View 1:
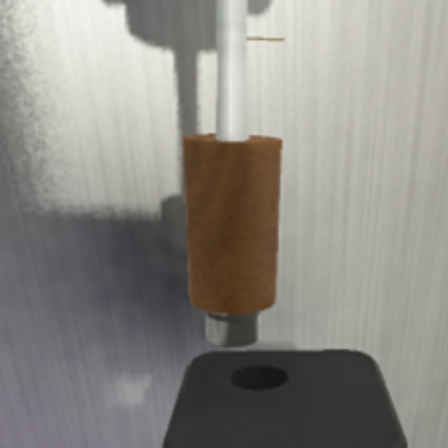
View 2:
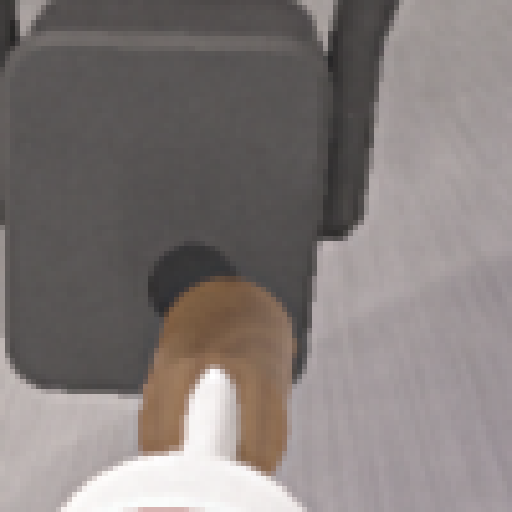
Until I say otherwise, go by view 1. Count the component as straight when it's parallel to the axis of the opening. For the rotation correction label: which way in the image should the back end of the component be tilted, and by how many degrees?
Left, 3°
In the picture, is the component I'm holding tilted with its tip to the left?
Yes
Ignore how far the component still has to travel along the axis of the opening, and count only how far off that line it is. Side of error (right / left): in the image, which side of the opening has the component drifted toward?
Left
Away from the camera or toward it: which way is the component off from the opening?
away
